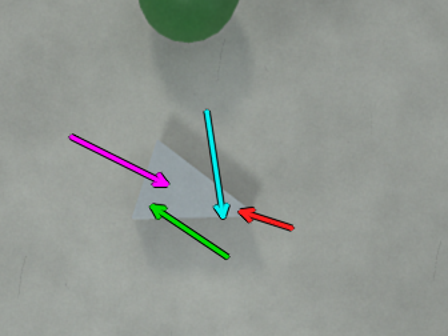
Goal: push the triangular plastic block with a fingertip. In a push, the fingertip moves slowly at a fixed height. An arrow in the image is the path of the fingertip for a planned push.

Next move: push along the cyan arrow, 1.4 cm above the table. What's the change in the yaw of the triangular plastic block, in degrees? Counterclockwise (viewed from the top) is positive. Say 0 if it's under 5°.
-34
